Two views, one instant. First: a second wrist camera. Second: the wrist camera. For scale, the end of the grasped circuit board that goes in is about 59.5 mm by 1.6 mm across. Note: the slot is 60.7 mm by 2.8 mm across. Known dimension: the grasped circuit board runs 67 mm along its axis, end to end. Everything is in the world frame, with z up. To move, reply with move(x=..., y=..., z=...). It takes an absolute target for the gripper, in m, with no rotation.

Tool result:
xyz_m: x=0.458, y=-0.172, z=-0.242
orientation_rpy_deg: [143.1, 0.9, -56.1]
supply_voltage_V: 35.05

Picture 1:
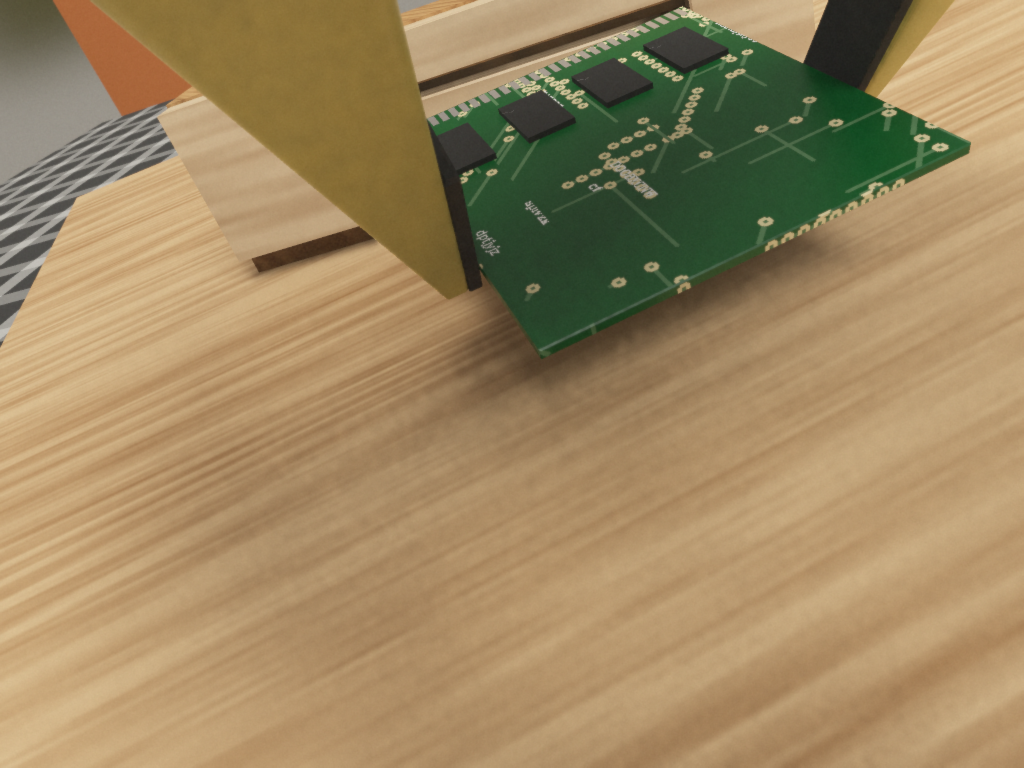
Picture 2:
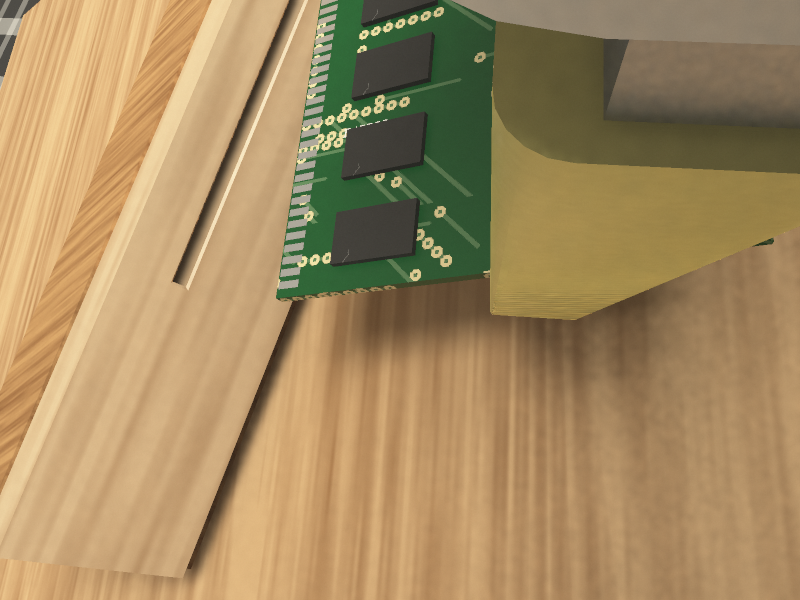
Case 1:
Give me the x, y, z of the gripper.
x=0.458, y=-0.172, z=-0.242
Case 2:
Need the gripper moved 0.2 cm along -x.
move(x=0.456, y=-0.172, z=-0.242)
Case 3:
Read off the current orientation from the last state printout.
[143.1, 0.9, -56.1]
